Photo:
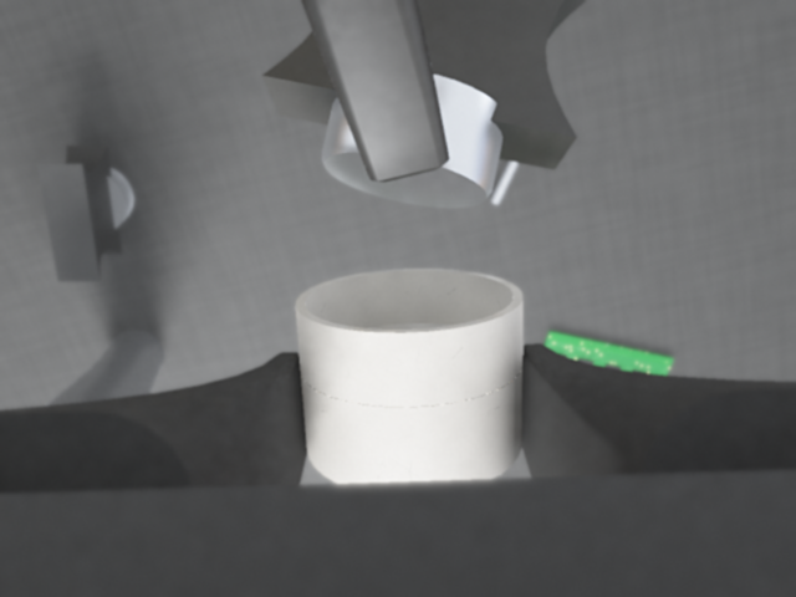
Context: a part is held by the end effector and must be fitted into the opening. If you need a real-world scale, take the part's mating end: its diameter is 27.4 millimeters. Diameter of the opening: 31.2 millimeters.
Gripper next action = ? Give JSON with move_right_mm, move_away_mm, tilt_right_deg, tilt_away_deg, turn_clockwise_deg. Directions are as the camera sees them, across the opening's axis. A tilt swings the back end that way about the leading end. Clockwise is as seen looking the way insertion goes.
{"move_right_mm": -0.1, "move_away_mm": -10.1, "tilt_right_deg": -14, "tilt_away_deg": -24, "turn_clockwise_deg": 0}
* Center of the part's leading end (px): [405, 182]
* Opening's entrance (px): [408, 296]
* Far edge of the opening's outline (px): [407, 270]
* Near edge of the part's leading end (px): [413, 158]
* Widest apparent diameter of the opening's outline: 208 px
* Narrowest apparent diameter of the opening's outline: 58 px
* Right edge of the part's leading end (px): [486, 198]
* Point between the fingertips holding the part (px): [406, 96]
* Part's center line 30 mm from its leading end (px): [442, 5]
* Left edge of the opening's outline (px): [305, 300]
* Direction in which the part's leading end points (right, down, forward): [-0.20, 0.97, -0.11]
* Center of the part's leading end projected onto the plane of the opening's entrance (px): [408, 279]
